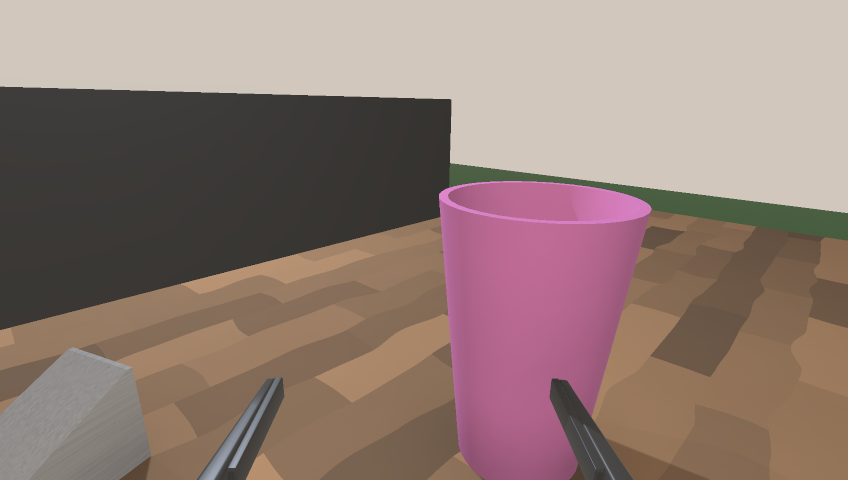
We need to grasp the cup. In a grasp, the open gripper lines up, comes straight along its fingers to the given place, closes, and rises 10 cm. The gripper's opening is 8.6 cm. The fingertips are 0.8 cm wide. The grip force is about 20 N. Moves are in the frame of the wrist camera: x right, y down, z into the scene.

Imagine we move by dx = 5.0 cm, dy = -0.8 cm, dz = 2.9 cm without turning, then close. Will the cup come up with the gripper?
Yes.
